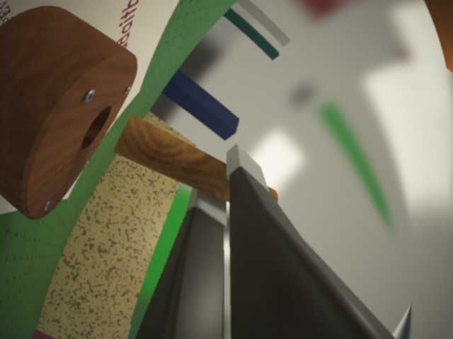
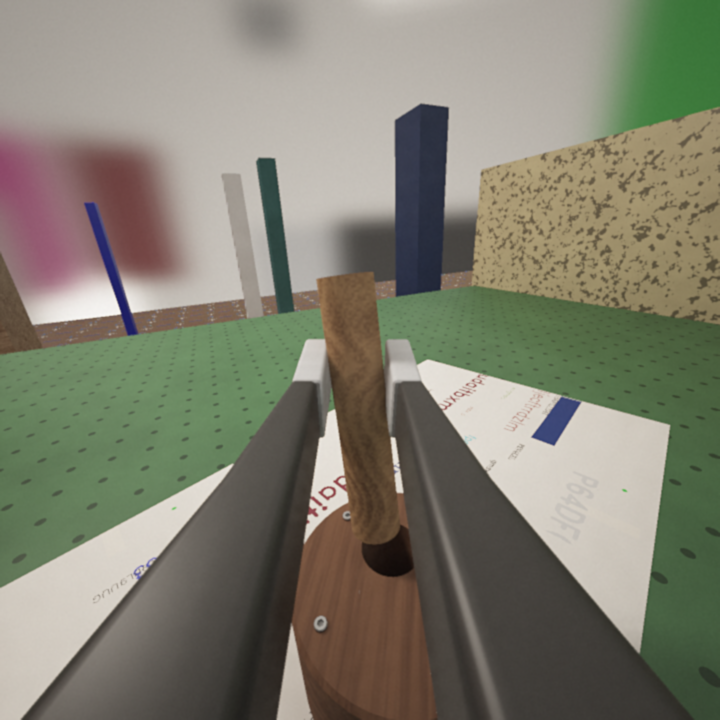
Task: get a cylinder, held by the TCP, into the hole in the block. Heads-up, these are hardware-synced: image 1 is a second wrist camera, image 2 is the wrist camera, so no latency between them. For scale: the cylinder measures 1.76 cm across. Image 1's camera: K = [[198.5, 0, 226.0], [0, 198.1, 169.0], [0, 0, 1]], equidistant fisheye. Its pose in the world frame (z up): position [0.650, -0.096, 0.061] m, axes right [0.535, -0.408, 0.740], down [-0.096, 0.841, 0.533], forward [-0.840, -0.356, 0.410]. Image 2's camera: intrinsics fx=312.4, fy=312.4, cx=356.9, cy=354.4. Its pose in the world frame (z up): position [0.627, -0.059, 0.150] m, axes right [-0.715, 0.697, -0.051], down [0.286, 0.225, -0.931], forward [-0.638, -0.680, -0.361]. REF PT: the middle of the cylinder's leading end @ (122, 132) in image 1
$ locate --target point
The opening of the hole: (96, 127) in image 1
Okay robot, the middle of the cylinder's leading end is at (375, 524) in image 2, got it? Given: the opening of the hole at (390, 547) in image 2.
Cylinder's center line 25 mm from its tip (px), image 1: (172, 157)
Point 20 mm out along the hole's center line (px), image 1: (133, 153)
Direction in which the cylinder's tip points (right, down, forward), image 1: [-0.76, -0.39, -0.51]
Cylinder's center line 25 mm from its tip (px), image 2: (368, 462)
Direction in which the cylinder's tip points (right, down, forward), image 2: [0.12, 0.97, 0.21]
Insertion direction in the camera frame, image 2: [0.05, 0.93, 0.36]
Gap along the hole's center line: 11 mm
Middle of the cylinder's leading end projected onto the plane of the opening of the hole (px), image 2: (376, 546)
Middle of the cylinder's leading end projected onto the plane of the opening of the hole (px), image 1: (101, 118)
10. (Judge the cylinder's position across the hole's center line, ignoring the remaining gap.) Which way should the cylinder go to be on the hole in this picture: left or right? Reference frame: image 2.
right
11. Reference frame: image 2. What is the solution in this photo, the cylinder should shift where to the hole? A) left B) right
B
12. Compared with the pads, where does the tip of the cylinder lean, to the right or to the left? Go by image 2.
Right
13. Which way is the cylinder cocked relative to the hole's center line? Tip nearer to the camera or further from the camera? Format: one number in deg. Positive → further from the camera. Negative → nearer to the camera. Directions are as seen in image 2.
-8.9
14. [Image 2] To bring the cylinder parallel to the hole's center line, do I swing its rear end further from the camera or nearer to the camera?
Nearer
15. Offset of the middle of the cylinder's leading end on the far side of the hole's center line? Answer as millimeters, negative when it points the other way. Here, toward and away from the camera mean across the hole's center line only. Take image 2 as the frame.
0
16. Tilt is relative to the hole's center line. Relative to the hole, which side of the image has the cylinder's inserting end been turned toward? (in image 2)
Right
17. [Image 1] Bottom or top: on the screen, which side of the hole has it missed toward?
top
